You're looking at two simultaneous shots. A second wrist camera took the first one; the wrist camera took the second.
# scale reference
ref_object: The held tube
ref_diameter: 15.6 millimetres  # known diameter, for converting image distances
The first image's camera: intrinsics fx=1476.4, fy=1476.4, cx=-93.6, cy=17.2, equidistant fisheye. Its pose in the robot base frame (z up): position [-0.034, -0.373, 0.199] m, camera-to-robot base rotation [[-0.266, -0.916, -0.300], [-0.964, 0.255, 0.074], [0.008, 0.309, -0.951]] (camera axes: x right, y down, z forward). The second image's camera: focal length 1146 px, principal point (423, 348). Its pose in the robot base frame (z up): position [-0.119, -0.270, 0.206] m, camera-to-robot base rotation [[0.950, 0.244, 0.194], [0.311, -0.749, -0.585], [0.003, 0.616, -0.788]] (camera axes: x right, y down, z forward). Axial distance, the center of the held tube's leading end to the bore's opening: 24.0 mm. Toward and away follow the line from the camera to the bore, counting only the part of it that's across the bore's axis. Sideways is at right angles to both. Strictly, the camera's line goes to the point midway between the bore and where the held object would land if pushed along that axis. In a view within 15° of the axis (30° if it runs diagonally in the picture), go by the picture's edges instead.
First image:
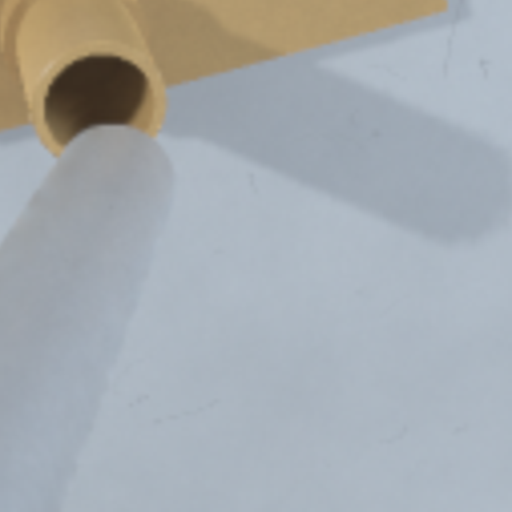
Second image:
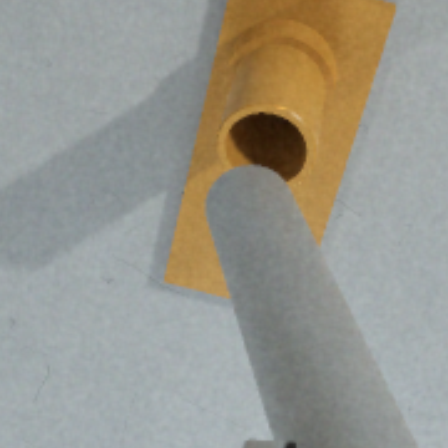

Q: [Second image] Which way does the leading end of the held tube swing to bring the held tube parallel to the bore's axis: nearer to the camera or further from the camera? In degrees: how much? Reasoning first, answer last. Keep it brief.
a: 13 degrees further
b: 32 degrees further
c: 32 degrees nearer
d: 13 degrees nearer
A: Leading end at (249, 207)
50 mm back along its center line: (300, 335)
If it were straight, that would be at (208, 389)
The difference has a component of 61.1 px nearer to the camera
At about 5.48 px/mm, that's 61.1 / 5.48 = 11.1 mm
Its tail end leans asin(11.1 / 50) = 13° that way, so its leading end points further from the camera
Answer: d
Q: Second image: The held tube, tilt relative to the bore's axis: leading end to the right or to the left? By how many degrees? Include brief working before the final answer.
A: Leading end at (249, 207)
50 mm back along its center line: (300, 335)
If it were straight, that would be at (208, 389)
The difference has a component of 76.8 px to the right
At about 7.15 px/mm, that's 76.8 / 7.15 = 10.7 mm
Its tail end leans asin(10.7 / 50) = 12° that way, so its leading end points to the left
Answer: Left, 12 degrees
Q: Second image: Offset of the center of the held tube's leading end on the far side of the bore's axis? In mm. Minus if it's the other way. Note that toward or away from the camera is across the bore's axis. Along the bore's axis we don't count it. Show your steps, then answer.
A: The second image: leading end at (249, 207), bore at (266, 149)
The first image: leading end at (114, 184), bore at (99, 107)
Let g be the gap along the axis, d the offset away from the second image's camera, and s the offset to the right in the second image
s ≈ -0.7 mm
In the second image it looks 10.4 mm out along the axis: 0.49 g + 0.87 d = 10.4
In the first image it looks -1.4 mm across the axis (right is positive): 1.0 d + 0.05 s = -1.4
Solving: g = 23.6 mm, d = -1.4 mm
Answer: -1.4
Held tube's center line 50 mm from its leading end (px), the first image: (41, 327)
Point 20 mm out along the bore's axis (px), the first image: (119, 163)
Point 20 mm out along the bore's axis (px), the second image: (254, 203)
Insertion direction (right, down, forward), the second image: [0.00, -0.62, 0.79]
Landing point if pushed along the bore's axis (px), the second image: (264, 142)
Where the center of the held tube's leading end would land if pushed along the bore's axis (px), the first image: (91, 114)
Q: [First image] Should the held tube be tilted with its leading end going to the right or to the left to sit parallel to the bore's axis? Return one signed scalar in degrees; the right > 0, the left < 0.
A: -12
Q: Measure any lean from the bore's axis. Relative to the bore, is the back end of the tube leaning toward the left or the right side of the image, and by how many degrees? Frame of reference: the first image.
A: Toward the left side, 12 degrees
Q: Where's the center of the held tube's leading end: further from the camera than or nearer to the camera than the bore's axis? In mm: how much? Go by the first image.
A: Further, 0.6 mm
